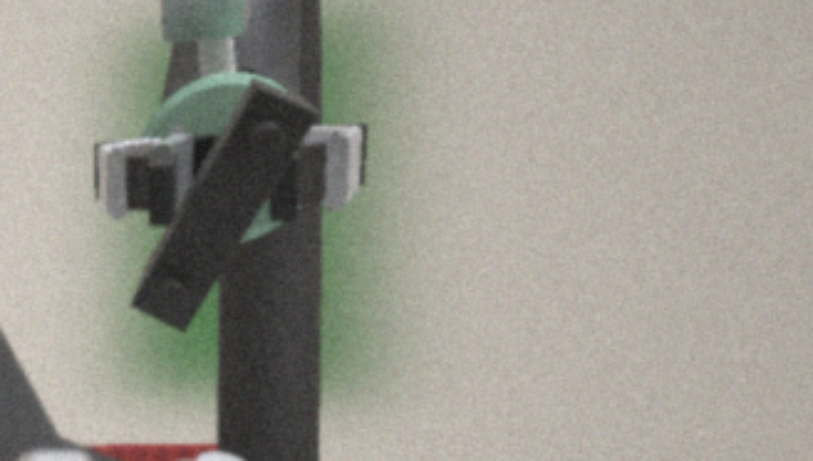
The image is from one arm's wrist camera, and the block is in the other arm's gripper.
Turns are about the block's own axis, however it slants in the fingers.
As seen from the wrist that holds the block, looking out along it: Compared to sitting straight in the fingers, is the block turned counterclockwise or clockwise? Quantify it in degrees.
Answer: counterclockwise, 29°

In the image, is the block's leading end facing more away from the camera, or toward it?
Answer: toward

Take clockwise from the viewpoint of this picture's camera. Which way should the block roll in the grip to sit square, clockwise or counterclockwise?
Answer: counterclockwise
